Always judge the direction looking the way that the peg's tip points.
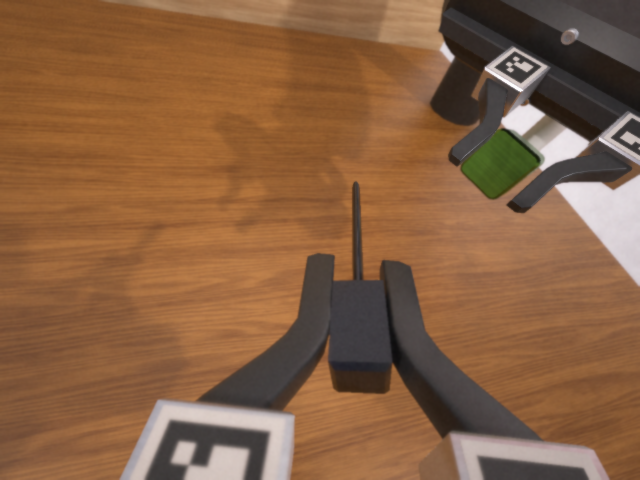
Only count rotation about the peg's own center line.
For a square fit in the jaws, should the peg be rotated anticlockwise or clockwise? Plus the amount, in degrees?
Clockwise, 10.1 deg

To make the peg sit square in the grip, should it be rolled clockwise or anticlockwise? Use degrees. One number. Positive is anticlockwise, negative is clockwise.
-10.1
